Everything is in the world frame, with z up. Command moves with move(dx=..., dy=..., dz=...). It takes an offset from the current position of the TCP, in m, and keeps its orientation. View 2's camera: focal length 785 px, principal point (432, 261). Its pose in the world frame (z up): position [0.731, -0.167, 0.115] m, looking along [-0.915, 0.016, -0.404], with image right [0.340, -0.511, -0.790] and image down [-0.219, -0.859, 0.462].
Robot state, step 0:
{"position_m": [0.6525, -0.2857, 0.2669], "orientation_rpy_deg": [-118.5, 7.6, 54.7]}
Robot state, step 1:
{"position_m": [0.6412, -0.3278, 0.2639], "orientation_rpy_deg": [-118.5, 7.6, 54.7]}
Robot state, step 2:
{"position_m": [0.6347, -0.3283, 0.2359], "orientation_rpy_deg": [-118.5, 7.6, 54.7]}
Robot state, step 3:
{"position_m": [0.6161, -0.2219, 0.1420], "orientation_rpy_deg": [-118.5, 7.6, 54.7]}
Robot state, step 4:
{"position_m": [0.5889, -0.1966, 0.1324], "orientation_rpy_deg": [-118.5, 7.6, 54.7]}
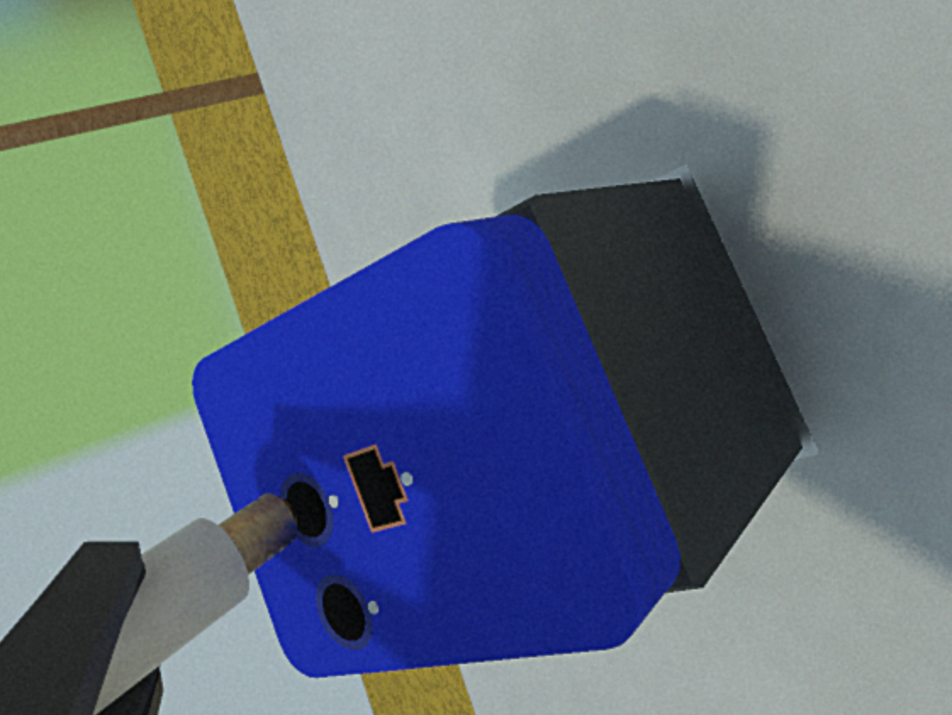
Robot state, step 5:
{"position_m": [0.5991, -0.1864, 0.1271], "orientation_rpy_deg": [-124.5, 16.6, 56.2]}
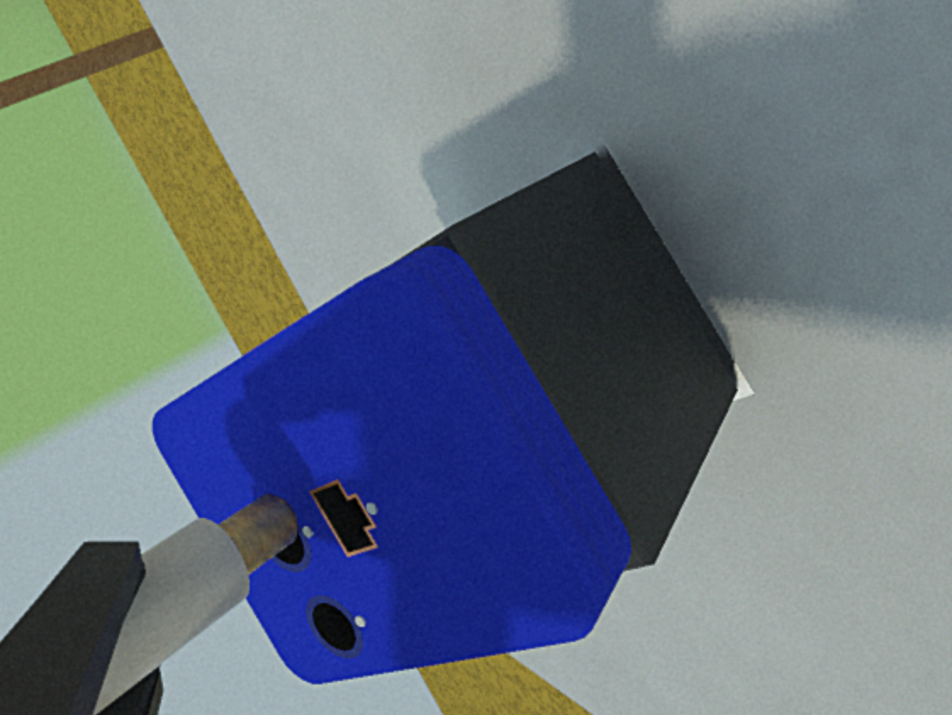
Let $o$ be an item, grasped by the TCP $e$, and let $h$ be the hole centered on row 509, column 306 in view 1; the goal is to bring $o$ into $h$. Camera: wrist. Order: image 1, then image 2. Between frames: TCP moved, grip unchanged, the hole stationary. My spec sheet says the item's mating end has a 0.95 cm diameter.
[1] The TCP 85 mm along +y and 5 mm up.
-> move(dx=0.0000, dy=0.0850, dz=0.0050)
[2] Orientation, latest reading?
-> [-124.5, 16.6, 56.2]
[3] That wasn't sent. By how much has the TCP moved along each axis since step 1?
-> [-0.0421, 0.1414, -0.1368]
